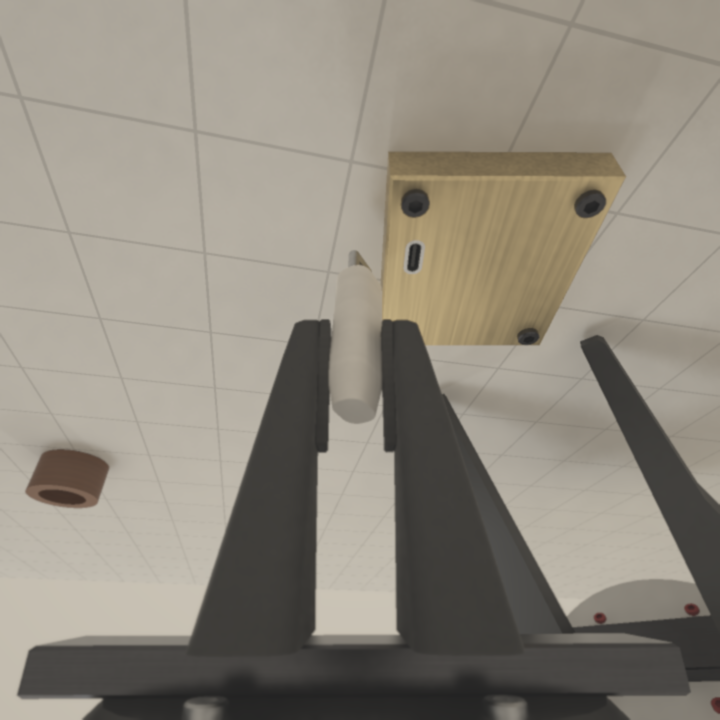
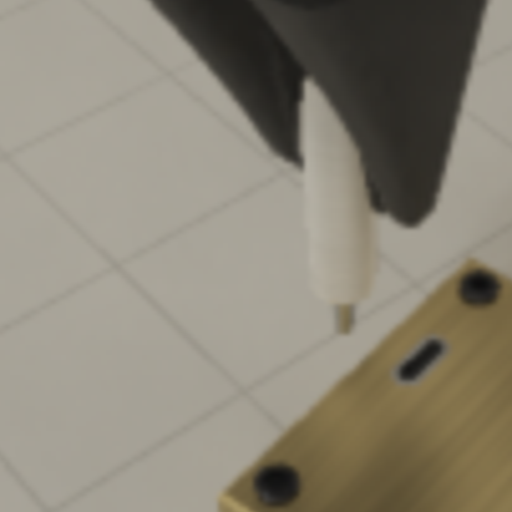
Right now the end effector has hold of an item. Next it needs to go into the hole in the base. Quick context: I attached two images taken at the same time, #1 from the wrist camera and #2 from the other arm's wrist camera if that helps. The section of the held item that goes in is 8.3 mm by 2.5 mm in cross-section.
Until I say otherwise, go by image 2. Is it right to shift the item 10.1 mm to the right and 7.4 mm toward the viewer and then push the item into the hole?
No. Swing the item's back end 2° toward the viewer, pivoting on its tip. Turn it 30° clockwise, as seen from its back end. Then make that move, and guide it straight in.

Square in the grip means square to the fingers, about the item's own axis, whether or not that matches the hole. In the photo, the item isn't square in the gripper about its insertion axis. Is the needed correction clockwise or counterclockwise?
Clockwise

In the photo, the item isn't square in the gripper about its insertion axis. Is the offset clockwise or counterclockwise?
Counterclockwise
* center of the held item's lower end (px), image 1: (360, 262)
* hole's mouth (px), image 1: (414, 257)
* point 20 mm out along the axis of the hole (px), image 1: (421, 322)
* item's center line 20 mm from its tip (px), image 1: (357, 325)
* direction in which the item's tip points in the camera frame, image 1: [0.03, -0.79, 0.62]
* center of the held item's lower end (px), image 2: (346, 314)
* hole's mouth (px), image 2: (420, 360)
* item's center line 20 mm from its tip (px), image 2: (342, 203)
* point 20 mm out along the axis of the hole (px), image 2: (424, 256)
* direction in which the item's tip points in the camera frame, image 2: [0.01, 0.64, 0.77]
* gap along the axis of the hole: 1.1 mm
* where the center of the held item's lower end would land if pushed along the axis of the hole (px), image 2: (346, 319)
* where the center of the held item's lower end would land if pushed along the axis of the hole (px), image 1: (360, 259)
